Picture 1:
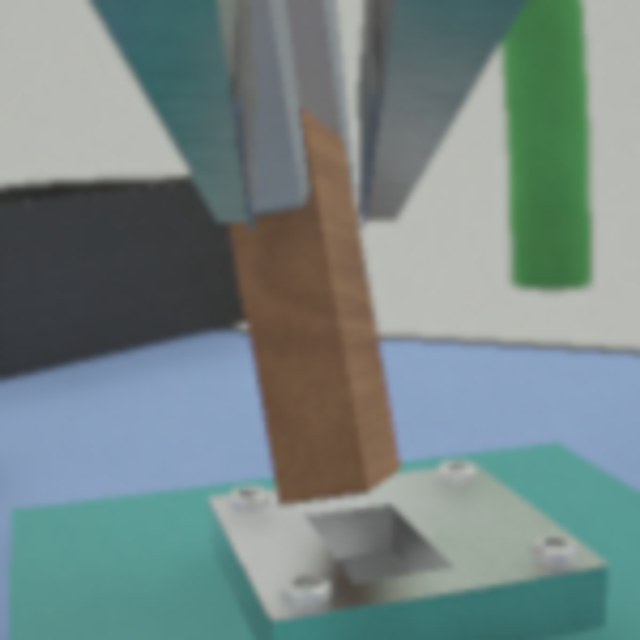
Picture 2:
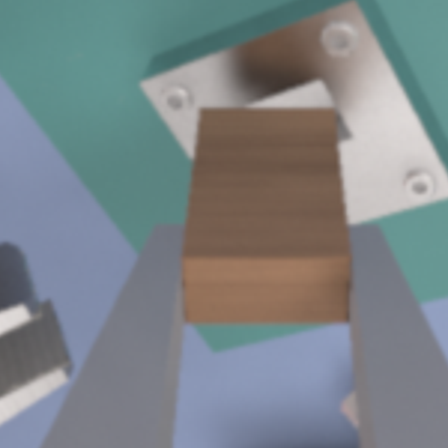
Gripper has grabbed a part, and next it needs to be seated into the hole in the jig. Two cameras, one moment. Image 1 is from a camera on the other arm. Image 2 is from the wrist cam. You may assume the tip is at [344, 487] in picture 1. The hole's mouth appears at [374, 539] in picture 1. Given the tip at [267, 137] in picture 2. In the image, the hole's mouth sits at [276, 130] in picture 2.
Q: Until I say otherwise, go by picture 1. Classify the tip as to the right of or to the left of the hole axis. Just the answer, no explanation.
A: left
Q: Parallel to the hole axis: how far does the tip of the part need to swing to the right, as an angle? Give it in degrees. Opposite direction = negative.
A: -8
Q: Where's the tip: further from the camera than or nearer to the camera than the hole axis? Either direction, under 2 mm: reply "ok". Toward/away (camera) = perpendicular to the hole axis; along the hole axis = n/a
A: ok
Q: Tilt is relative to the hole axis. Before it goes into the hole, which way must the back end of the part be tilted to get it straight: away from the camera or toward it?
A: The back end must be tilted 13° toward the camera.
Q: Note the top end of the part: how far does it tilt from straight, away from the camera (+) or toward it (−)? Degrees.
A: 13°
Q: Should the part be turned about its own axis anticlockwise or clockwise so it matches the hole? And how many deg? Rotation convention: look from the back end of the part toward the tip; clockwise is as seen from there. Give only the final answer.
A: anticlockwise, 28°
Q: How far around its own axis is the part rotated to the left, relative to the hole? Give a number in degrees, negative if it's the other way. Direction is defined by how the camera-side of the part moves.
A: +28
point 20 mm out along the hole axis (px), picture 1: [371, 404]
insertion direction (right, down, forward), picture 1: [0.04, 0.95, 0.30]
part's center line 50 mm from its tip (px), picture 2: [266, 287]
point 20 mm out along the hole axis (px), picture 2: [256, 195]
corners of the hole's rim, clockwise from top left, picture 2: [201, 122], [320, 79], [354, 137], [236, 175]
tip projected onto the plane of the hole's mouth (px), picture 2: [275, 112]
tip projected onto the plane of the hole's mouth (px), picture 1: [346, 539]
